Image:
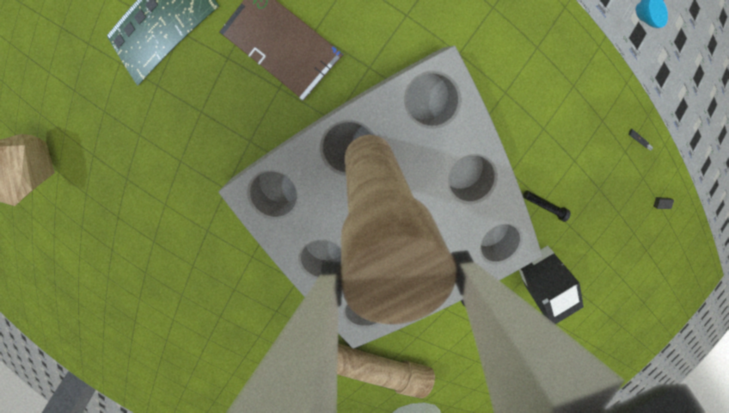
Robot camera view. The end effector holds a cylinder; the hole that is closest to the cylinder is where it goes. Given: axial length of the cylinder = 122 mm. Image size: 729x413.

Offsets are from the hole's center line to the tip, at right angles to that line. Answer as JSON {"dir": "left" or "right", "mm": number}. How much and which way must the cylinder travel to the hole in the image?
{"dir": "left", "mm": 13.0}

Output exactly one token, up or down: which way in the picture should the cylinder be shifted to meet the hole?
up

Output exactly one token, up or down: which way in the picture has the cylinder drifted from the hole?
down

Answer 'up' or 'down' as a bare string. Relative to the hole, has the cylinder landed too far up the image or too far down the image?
down

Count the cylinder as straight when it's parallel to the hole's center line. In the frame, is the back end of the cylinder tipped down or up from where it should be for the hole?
down

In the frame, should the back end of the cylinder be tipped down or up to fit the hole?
up

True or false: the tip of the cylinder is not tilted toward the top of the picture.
False

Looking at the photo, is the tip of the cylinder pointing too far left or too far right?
It's pointing too far left.
